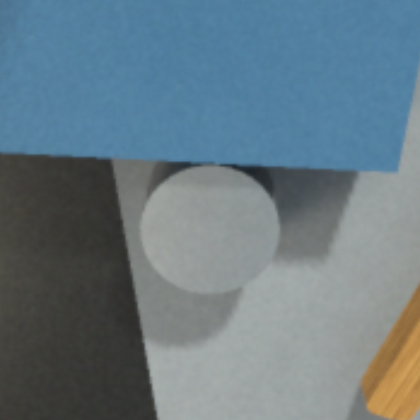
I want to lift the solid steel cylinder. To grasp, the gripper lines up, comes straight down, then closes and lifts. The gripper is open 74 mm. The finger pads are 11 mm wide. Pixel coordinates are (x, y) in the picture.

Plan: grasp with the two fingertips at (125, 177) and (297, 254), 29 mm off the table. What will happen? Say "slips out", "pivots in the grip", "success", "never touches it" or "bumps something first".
success
